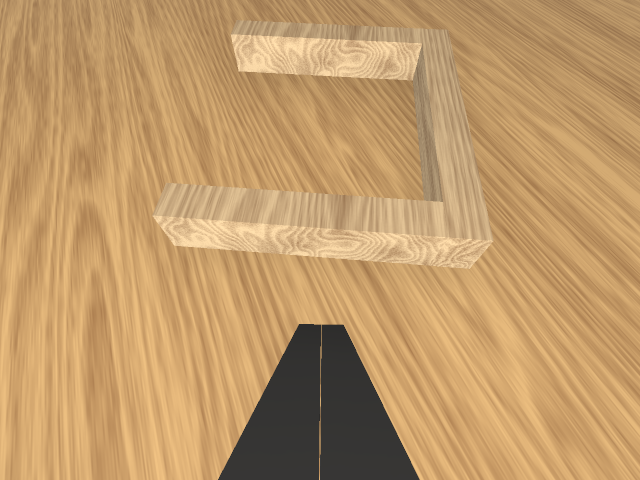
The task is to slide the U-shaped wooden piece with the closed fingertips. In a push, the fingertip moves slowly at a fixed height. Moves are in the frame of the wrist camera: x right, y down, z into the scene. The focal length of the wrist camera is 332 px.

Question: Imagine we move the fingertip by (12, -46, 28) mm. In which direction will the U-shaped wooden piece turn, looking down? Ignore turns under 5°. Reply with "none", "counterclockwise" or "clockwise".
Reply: none
